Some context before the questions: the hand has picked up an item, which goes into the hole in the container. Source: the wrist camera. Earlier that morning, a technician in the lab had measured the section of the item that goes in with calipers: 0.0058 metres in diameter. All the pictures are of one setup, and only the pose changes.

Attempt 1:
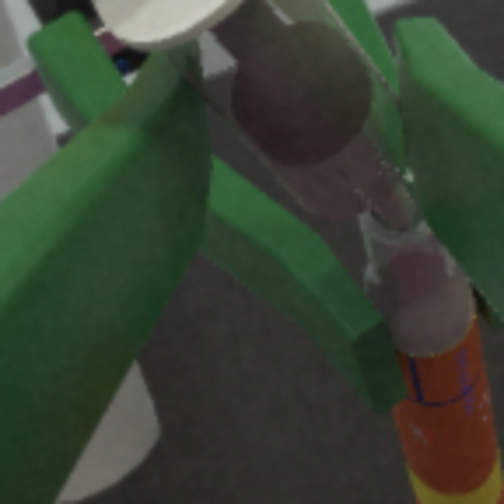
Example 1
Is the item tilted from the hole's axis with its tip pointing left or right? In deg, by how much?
18° right

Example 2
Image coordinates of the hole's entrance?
[398, 204]

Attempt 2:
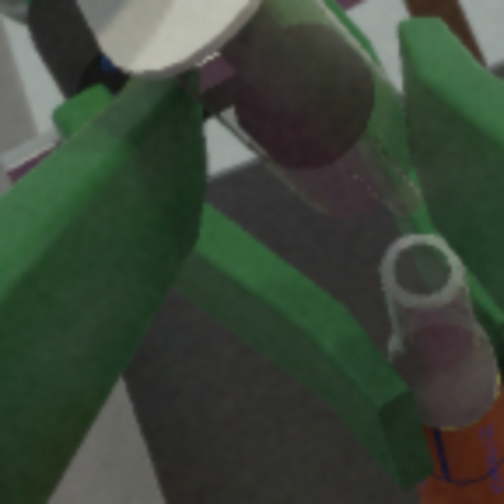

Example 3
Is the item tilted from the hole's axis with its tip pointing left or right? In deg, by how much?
19° right

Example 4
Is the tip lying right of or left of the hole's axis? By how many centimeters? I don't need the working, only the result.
0.02 cm left

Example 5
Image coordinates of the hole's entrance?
[421, 269]

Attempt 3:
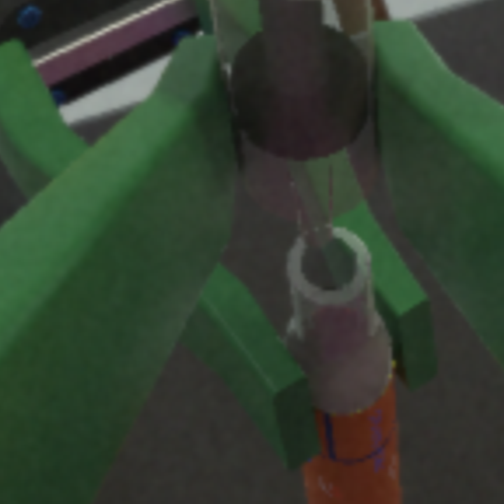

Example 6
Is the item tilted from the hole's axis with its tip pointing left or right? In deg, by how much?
0°

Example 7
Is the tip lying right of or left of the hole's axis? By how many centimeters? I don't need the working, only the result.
0.13 cm left

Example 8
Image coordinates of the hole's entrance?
[329, 262]

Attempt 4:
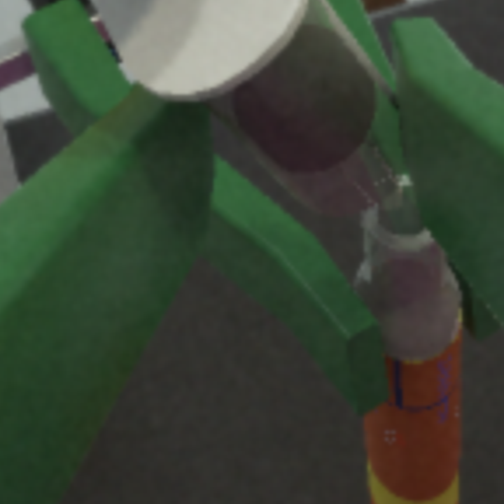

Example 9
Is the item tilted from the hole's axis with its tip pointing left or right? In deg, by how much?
19° right

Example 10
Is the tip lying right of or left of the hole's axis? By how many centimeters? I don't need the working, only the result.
0.22 cm left

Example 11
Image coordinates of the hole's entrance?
[403, 210]

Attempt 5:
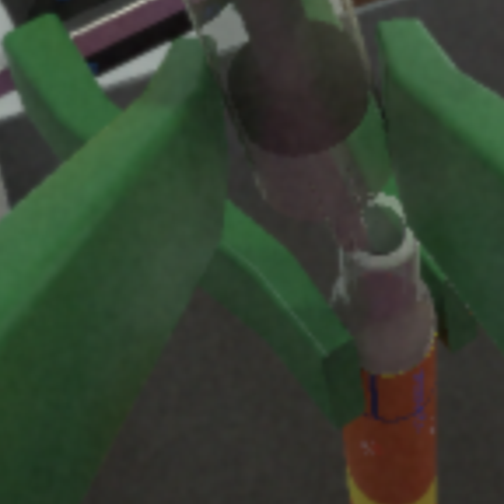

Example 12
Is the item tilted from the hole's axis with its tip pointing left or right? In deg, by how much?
10° right

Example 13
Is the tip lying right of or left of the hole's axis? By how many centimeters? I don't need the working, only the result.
0.38 cm left

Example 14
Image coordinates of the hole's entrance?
[377, 229]

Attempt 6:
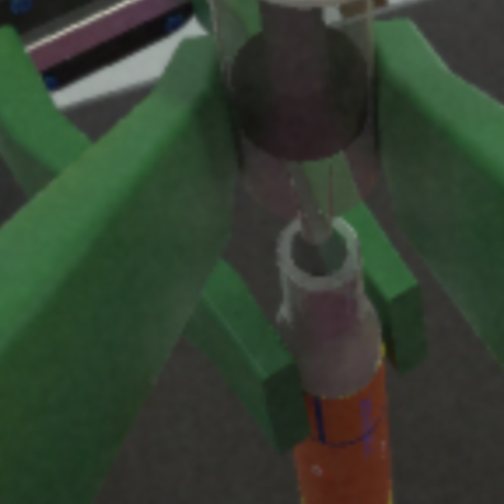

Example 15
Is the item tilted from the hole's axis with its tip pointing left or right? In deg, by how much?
0°

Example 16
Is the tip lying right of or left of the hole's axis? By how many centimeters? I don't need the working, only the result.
0.00 cm

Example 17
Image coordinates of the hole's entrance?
[318, 248]

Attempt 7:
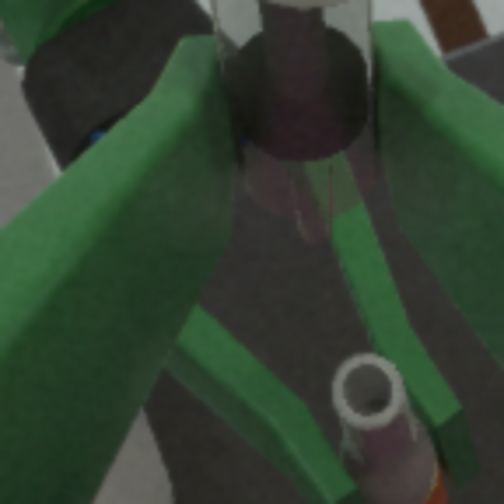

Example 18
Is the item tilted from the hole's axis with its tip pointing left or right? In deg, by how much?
6° left

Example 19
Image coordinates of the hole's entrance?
[367, 389]

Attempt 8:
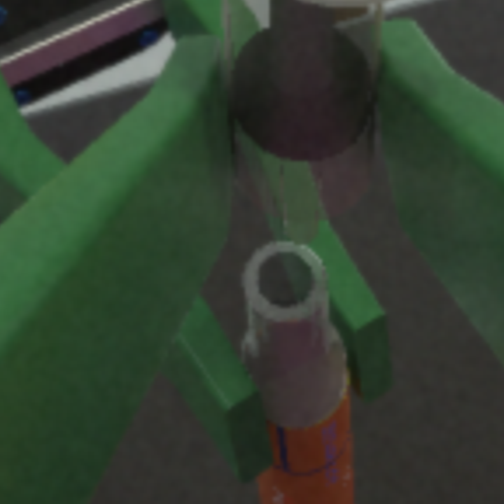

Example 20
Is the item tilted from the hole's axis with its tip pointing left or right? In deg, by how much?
3° left

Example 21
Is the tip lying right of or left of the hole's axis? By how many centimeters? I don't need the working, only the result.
0.29 cm right

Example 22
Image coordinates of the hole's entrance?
[285, 278]
